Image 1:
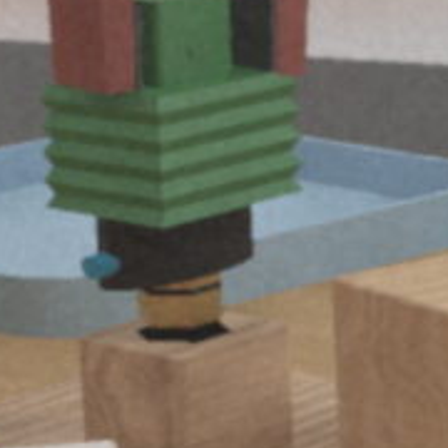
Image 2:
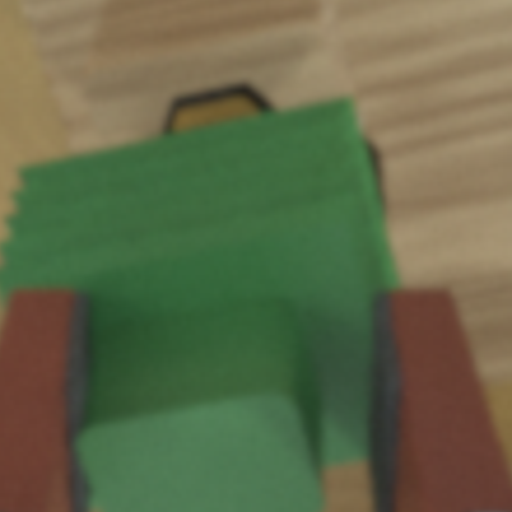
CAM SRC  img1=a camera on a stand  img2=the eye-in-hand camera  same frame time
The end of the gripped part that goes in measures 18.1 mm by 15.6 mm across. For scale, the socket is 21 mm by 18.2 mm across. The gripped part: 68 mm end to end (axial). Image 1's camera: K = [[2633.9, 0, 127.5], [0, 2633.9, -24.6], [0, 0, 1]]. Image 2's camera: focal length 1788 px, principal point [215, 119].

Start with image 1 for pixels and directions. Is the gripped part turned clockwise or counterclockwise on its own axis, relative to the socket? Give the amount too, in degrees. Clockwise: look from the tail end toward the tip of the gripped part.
0°
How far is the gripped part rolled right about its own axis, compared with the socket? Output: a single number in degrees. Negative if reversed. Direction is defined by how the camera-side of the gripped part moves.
0
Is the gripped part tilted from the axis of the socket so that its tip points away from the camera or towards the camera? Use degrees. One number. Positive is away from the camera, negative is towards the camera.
0
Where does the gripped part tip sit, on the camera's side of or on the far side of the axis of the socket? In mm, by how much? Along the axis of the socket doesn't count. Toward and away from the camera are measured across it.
Far side, 1 mm
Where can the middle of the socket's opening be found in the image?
[183, 330]
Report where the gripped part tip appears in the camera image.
[180, 318]
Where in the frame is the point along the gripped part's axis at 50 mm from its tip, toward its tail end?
[169, 79]
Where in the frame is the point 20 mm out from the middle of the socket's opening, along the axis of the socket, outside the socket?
[178, 236]
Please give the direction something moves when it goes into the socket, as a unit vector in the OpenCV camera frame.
[0.05, 0.99, 0.12]
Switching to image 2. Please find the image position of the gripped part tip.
[225, 150]
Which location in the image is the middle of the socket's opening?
[227, 147]
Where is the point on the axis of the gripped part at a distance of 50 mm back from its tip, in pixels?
[209, 370]
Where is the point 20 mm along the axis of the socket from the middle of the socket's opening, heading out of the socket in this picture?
[221, 222]
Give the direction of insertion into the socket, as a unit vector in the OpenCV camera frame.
[0.04, -0.46, 0.88]
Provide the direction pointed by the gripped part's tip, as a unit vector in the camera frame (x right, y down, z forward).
[0.04, -0.47, 0.88]
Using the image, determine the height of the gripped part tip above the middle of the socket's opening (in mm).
3 mm
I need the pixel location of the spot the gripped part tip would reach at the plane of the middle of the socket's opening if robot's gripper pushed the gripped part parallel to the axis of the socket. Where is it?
[226, 141]
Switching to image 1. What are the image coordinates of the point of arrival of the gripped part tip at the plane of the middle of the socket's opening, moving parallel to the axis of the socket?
[180, 330]
